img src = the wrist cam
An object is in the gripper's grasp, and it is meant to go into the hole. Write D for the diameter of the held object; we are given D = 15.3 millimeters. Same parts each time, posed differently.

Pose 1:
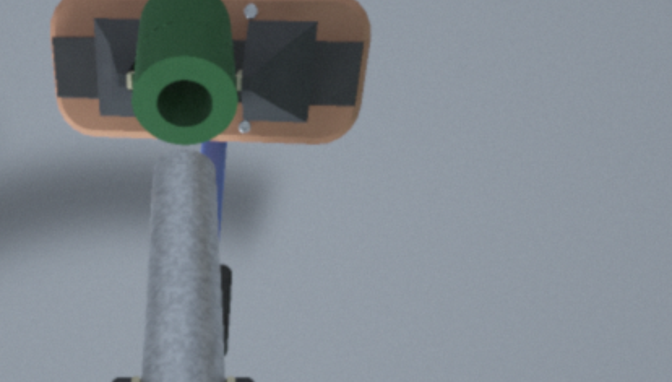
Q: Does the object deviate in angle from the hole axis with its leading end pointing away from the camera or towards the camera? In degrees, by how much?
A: 0°
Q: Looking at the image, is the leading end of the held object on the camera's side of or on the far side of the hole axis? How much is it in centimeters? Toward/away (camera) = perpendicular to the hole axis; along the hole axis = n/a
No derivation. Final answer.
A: 0.00 cm

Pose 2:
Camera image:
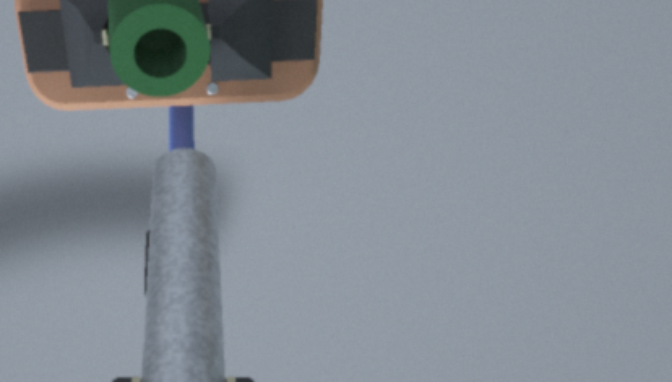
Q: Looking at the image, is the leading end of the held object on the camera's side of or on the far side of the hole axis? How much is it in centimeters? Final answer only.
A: 0.35 cm to the far side

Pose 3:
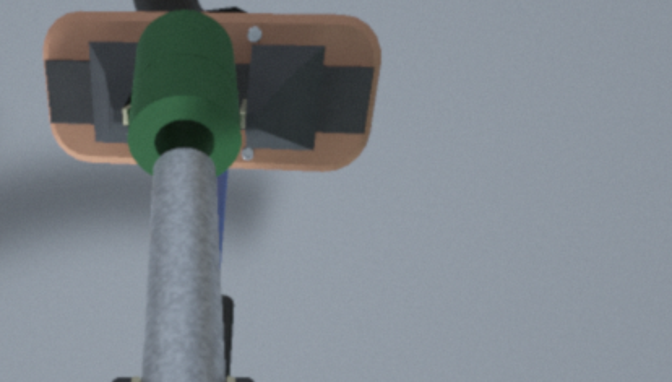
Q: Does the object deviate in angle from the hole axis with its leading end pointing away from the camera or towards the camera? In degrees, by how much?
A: 0°
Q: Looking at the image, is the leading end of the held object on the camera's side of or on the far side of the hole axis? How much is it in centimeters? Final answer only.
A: 0.00 cm

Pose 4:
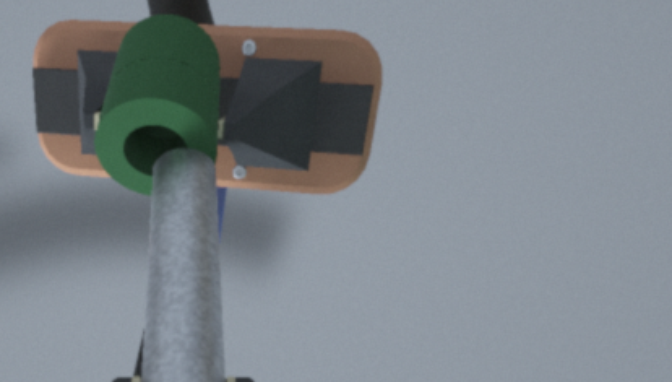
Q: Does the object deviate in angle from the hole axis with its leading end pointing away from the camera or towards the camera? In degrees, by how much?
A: 3° towards
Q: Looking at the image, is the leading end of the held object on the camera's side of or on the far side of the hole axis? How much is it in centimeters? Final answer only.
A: 0.43 cm to the far side

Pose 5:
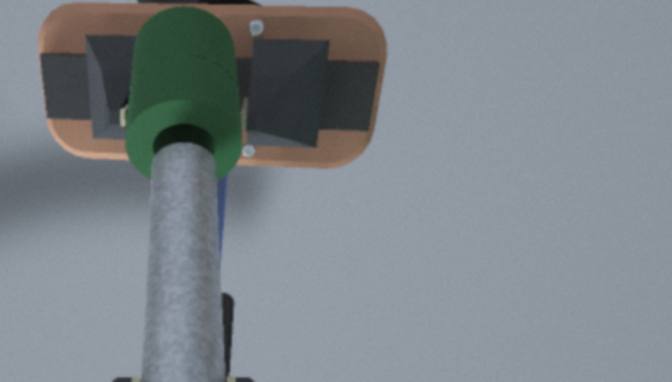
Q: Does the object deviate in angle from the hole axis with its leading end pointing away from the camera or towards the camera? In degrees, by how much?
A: 0°
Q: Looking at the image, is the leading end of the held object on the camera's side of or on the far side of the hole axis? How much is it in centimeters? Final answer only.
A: 0.00 cm
